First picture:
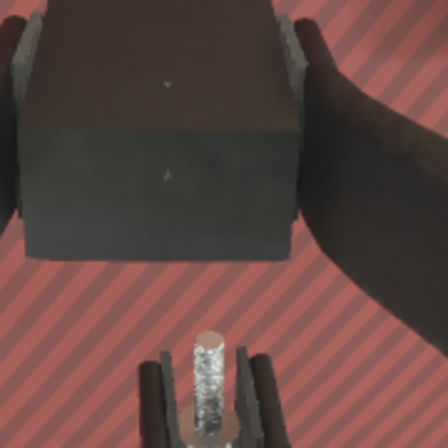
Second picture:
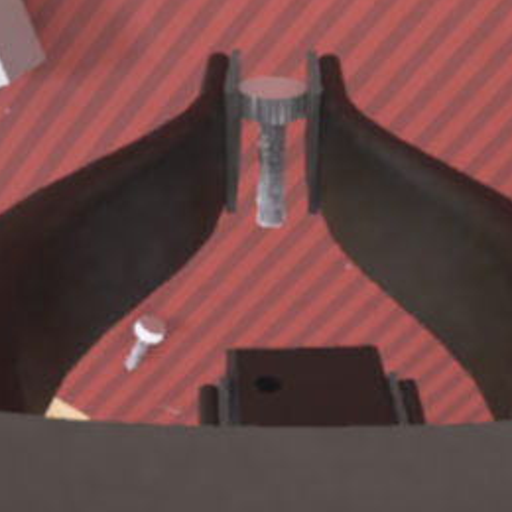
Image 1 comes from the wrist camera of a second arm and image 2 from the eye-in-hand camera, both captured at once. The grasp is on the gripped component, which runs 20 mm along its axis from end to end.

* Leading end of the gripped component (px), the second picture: (271, 220)
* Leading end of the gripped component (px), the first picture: (209, 340)
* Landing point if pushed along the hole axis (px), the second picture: (265, 374)
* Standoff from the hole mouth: 29 mm
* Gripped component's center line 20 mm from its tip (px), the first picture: (207, 440)
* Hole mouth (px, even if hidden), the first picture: (216, 163)
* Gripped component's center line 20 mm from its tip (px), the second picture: (272, 90)
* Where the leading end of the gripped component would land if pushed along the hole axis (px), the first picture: (218, 152)
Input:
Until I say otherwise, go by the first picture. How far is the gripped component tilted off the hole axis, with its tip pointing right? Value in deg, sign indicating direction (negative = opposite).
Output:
-1
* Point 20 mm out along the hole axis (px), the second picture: (272, 281)
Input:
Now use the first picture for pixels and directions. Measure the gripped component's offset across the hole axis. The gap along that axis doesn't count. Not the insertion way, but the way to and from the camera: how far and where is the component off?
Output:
2 mm too far from the camera
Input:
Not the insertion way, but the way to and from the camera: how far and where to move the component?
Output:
2 mm closer to the camera
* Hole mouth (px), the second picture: (268, 384)
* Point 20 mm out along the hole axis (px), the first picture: (210, 299)
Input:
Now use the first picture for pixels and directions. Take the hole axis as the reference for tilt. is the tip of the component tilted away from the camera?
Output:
no
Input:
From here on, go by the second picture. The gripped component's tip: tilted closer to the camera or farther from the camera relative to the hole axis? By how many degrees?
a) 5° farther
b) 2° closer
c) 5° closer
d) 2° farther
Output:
b
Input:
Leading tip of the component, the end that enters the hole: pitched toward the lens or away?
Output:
Toward the lens
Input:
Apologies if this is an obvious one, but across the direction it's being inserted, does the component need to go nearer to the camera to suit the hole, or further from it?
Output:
nearer
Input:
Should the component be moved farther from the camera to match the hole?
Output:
No
